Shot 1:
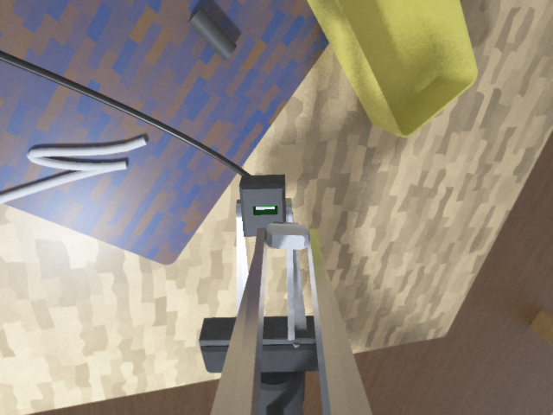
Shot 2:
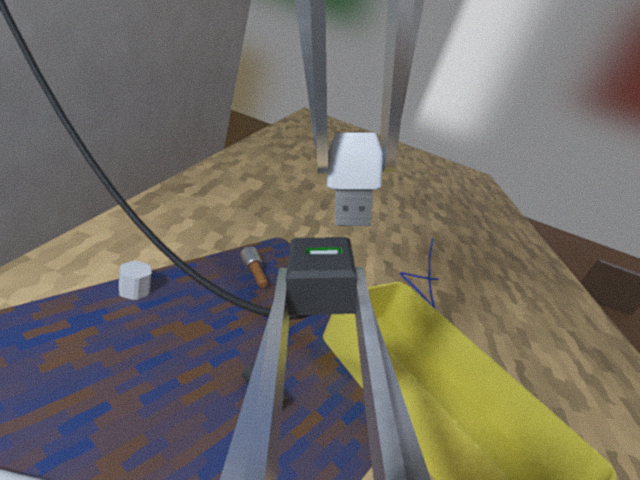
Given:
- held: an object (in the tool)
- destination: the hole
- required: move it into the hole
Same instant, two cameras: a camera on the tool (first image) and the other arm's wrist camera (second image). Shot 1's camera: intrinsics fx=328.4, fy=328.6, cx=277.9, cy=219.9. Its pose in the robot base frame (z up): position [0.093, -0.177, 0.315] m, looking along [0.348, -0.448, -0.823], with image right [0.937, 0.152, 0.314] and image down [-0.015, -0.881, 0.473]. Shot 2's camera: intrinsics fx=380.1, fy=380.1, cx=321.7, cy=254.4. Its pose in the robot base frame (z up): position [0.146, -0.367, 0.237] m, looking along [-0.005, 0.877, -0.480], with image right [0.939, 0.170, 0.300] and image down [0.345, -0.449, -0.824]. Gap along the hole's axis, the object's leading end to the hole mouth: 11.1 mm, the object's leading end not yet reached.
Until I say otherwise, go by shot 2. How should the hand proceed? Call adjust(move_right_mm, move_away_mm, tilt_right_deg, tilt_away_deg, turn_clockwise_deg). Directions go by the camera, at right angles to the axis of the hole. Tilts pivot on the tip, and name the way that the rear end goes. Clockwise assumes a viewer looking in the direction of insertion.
adjust(-9.9, 3.2, -1, -16, -4)

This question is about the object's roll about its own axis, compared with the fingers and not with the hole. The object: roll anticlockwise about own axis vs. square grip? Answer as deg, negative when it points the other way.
-3.9
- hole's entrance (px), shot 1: [265, 210]
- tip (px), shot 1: [285, 226]
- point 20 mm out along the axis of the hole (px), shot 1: [263, 229]
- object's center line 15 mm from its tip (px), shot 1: [286, 233]
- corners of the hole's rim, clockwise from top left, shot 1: [252, 206], [277, 205], [277, 214], [253, 215]
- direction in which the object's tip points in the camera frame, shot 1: [-0.02, -0.19, 0.98]
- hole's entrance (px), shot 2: [323, 250]
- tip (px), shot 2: [353, 225]
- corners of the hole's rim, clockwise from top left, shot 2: [306, 247], [341, 247], [342, 253], [306, 254]
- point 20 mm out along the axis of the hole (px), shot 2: [323, 196]
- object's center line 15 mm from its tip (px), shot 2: [354, 179]
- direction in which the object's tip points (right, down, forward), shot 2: [-0.01, 0.98, 0.19]
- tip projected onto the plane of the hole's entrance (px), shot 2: [352, 254]
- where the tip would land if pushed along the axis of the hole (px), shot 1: [284, 216]

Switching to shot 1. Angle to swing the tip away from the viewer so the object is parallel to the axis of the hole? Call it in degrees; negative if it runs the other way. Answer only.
-16.0
